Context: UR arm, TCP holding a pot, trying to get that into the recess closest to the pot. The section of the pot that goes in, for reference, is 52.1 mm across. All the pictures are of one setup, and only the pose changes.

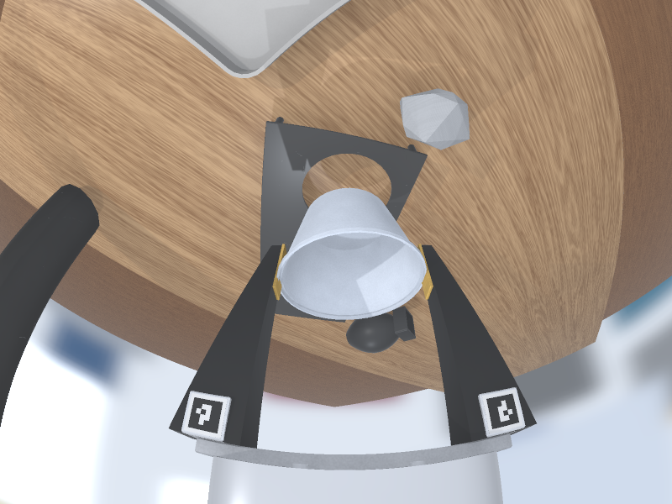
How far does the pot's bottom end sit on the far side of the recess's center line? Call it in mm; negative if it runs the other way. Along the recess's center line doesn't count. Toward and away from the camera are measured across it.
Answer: 3.6

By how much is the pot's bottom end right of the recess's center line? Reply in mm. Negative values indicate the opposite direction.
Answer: -0.3

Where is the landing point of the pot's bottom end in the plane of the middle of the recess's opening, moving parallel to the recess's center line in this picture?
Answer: [346, 197]

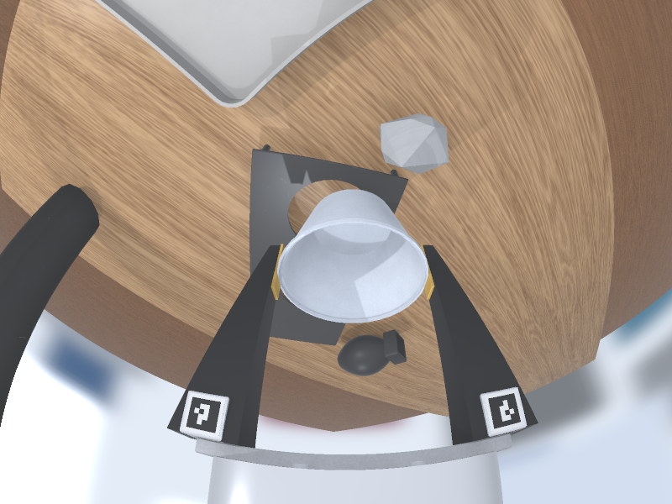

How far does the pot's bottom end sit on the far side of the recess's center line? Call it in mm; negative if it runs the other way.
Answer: -9.2

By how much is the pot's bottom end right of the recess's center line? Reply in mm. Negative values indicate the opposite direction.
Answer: 14.0

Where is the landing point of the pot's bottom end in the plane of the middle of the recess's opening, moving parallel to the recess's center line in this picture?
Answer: [351, 207]

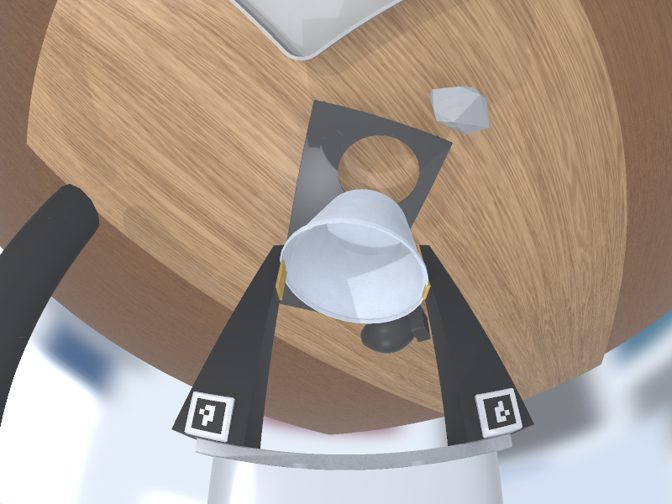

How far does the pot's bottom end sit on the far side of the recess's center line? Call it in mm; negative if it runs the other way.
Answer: 11.4

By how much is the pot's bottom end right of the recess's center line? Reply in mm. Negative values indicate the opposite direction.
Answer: -12.0

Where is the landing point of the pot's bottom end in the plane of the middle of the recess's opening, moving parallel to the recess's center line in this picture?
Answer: [364, 188]

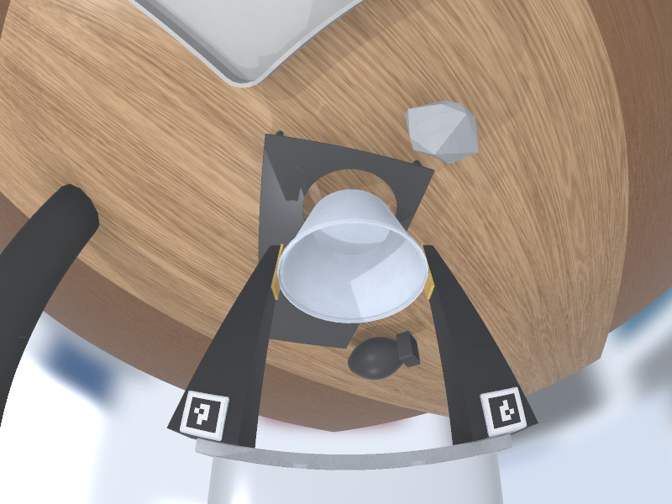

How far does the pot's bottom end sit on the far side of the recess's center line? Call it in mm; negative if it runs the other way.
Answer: 3.8

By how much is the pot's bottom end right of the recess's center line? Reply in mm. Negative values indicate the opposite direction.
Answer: 0.3

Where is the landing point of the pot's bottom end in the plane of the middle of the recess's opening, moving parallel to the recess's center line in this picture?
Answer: [350, 216]
